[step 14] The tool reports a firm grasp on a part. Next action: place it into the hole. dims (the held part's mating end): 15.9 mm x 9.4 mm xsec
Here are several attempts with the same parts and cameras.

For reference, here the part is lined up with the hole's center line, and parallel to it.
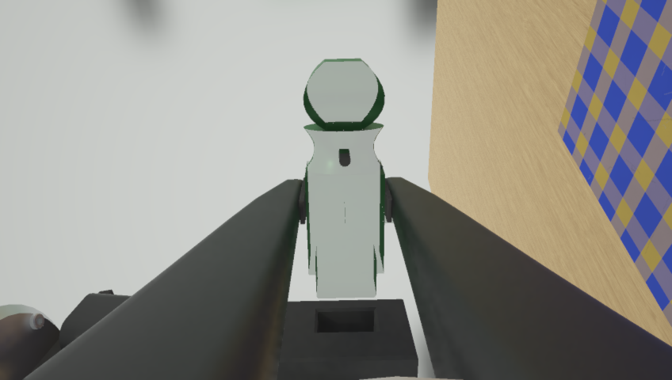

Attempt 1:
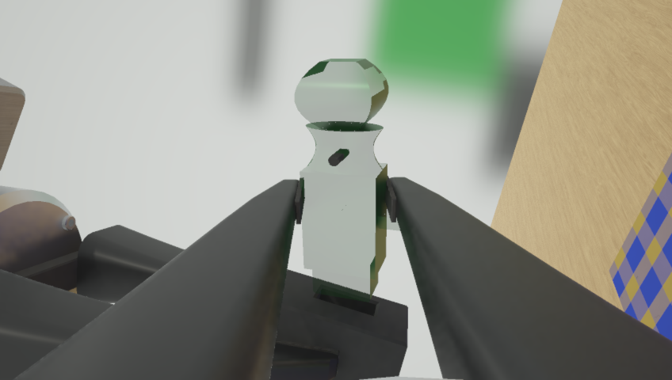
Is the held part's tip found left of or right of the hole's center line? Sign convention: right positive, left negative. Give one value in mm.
-1.1
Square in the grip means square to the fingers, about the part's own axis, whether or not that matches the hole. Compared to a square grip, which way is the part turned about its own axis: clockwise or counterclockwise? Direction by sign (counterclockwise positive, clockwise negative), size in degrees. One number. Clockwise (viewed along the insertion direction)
-19.0
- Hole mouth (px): (347, 299)
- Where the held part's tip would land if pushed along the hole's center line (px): (343, 300)
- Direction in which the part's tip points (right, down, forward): [0.02, 0.94, 0.35]
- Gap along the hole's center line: 3.6 mm

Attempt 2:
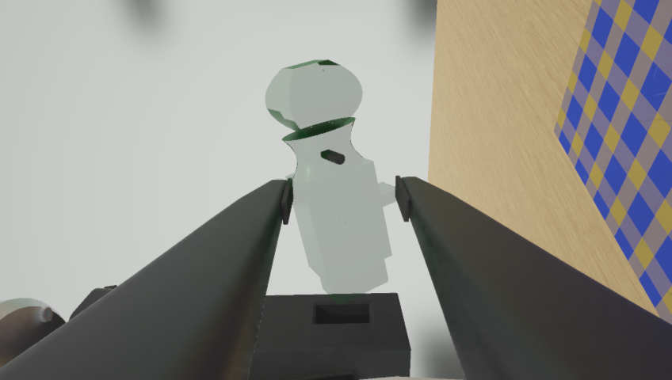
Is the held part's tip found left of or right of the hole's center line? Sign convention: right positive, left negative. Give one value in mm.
3.8
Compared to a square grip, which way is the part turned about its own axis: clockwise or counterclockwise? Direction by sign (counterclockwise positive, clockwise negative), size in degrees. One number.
26.5
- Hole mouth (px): (342, 311)
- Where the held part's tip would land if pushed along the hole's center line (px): (356, 322)
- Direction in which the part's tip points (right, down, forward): [0.21, 0.91, 0.35]
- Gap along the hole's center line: 11.9 mm

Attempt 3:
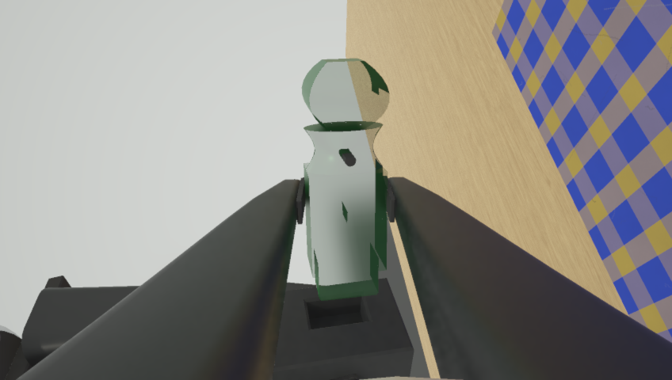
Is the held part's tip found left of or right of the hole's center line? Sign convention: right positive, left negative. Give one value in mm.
2.3
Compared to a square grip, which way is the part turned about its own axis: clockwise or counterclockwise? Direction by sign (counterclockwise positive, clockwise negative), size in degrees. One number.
9.2
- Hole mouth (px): (337, 309)
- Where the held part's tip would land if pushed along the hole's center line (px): (345, 308)
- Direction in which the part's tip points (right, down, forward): [0.02, 0.94, 0.35]
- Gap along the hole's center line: 8.2 mm

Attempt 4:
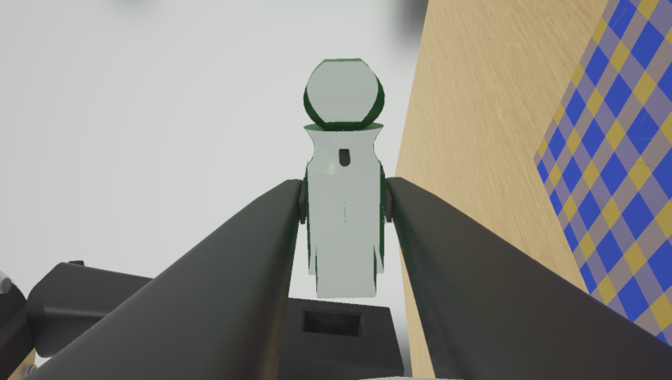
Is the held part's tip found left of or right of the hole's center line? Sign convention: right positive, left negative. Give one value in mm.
1.9
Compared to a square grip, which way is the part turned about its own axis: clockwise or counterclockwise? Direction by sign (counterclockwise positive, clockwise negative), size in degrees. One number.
0.0
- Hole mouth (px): (333, 321)
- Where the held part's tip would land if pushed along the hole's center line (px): (340, 319)
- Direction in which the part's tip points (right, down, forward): [0.02, 0.94, 0.35]
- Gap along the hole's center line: 10.2 mm

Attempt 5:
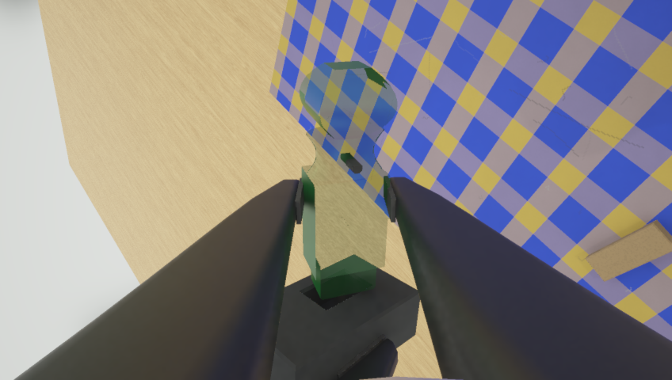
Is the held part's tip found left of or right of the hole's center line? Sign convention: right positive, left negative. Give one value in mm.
1.7
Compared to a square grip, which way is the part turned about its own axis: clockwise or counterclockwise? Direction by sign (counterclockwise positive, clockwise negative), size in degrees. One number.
18.1
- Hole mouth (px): (336, 287)
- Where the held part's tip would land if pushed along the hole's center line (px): (342, 287)
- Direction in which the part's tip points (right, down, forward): [-0.01, 0.89, 0.45]
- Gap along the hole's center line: 0.9 mm

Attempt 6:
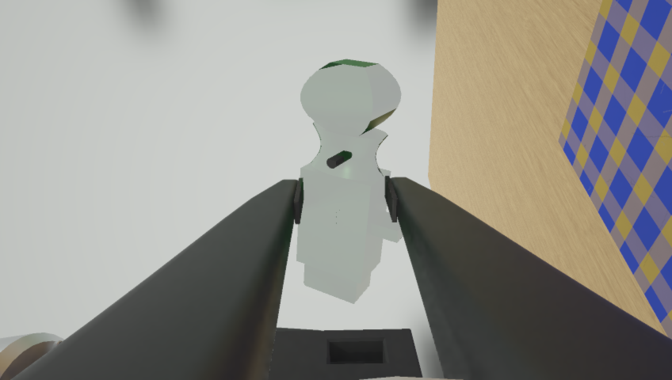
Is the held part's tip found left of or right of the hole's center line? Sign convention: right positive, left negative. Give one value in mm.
-5.6
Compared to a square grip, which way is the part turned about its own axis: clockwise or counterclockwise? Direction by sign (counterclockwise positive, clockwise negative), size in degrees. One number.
-28.5
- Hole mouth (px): (356, 350)
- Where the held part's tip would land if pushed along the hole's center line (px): (338, 351)
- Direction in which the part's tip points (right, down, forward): [-0.07, 0.91, 0.40]
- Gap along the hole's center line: 22.2 mm

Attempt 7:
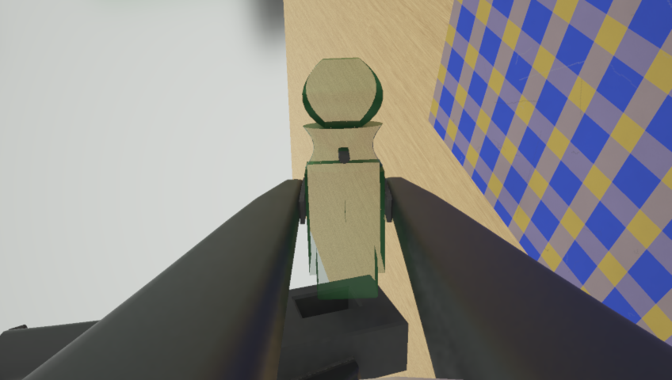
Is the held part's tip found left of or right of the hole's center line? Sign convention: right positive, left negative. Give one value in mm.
5.8
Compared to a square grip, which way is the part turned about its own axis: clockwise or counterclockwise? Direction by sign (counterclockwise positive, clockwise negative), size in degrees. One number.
0.2
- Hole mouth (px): (326, 301)
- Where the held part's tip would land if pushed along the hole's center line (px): (347, 307)
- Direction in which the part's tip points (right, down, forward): [0.03, 0.95, 0.31]
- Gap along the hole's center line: 5.4 mm
